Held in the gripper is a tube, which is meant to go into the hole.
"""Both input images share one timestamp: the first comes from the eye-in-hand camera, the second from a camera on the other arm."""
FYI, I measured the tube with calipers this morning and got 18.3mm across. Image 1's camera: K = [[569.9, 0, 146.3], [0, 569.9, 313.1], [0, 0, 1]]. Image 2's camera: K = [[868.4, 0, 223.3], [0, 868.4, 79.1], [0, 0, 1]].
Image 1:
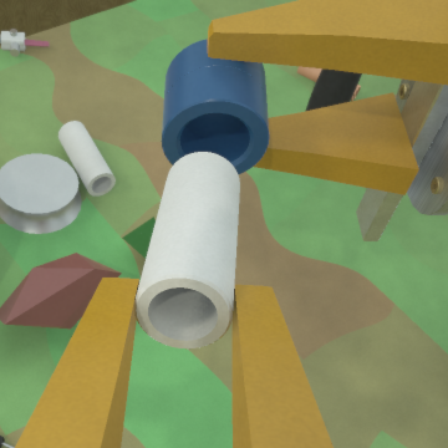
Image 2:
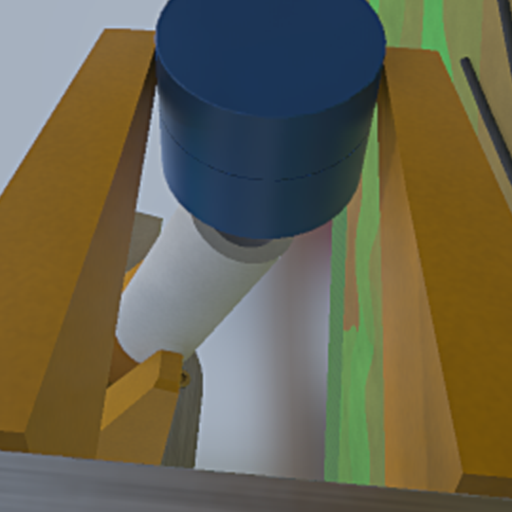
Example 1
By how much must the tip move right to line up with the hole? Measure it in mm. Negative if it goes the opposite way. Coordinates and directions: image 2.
2.2
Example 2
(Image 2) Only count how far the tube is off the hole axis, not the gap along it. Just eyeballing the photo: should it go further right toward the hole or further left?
It should go further right.
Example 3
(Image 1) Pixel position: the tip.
[202, 186]
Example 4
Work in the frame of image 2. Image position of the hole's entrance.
[261, 157]
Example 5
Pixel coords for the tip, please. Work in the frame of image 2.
[243, 210]
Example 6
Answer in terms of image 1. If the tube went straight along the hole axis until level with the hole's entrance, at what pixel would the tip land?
[203, 136]
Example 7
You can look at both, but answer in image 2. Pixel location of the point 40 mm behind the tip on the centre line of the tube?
[170, 306]
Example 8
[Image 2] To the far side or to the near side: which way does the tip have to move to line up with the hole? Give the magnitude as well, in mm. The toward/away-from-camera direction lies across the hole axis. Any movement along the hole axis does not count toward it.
Near side, 3.2 mm
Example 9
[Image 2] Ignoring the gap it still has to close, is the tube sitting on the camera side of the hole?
No
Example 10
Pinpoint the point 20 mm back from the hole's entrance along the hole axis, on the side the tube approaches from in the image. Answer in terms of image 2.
[255, 238]
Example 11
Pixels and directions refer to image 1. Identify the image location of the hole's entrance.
[214, 143]
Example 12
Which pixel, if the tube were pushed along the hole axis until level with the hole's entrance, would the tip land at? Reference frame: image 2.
[247, 139]
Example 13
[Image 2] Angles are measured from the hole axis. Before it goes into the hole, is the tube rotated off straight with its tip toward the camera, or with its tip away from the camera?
It's rotated with its tip toward the camera.
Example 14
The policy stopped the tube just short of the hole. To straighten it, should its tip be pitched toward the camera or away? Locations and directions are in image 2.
Its tip should be pitched away from the camera.
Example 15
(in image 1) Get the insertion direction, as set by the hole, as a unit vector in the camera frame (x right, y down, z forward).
[0.06, -0.87, 0.49]
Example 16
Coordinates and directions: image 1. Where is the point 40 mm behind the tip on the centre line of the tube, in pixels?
[187, 285]
